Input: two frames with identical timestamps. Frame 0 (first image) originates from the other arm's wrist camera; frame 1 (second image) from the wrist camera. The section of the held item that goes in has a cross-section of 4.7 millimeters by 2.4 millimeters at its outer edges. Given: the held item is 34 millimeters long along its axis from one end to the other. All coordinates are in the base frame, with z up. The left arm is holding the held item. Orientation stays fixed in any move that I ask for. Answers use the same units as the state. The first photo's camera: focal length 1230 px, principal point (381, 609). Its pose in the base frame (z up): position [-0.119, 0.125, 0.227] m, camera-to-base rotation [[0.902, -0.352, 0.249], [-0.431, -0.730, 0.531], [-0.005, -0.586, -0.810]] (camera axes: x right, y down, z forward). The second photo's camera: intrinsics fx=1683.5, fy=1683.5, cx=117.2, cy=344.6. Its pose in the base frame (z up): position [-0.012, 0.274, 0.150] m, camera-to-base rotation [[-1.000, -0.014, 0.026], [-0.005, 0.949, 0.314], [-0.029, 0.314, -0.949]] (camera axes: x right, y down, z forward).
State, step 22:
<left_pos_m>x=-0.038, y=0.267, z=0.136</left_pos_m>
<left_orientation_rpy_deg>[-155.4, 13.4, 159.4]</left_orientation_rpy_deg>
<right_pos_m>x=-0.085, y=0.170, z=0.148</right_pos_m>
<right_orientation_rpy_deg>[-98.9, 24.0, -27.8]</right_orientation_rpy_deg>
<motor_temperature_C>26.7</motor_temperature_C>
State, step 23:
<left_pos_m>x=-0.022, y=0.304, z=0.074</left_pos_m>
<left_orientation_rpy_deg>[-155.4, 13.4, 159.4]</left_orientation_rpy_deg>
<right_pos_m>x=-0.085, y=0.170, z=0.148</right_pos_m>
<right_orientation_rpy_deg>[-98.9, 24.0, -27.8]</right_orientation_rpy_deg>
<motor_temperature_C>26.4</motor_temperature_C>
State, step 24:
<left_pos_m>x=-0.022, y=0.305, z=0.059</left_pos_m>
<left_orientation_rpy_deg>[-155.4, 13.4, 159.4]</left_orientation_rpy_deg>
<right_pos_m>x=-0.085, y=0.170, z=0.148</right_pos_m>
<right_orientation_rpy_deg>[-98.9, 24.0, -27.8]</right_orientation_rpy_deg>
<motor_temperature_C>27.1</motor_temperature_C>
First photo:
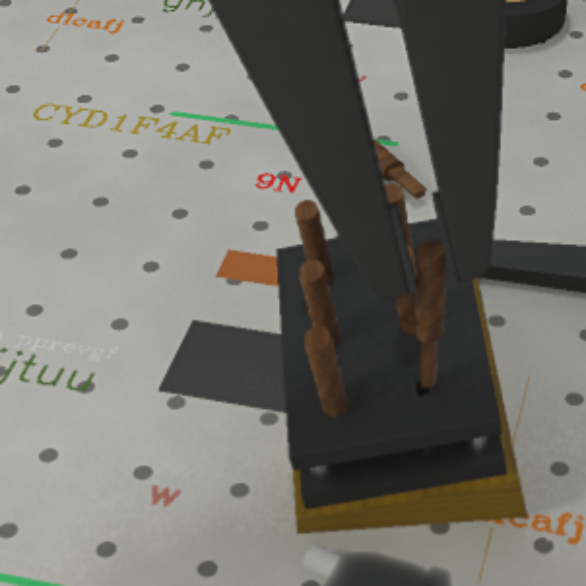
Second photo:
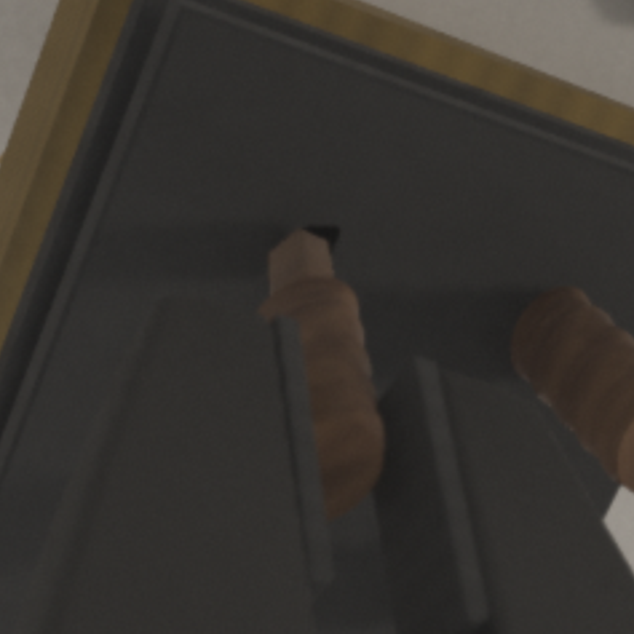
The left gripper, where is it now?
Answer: x=-0.022, y=0.305, z=0.059
